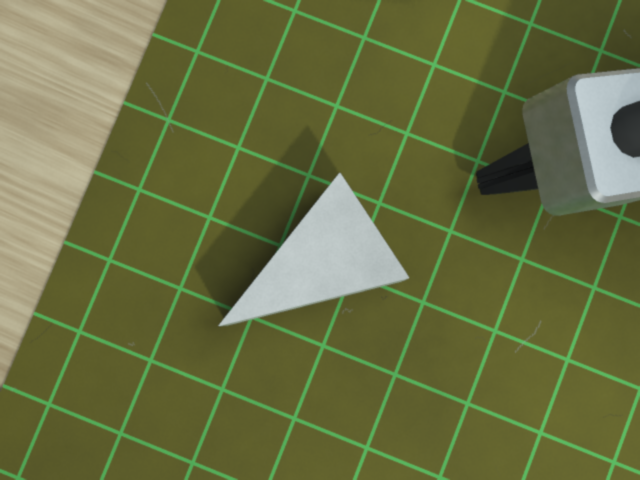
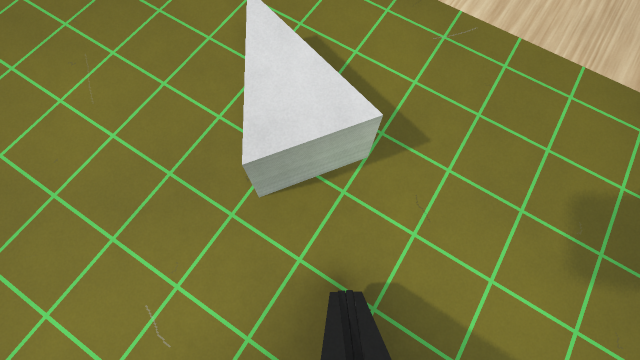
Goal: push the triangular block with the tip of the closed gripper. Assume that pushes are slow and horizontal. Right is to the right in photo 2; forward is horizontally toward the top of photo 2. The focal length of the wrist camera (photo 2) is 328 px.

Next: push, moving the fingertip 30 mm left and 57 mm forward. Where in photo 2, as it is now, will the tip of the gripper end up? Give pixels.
(264, 146)

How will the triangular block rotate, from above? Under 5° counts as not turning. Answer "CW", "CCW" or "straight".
CW

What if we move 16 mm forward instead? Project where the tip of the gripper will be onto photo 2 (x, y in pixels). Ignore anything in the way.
(343, 252)

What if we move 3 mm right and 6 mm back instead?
(353, 322)

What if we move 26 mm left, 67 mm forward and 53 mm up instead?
(253, 13)
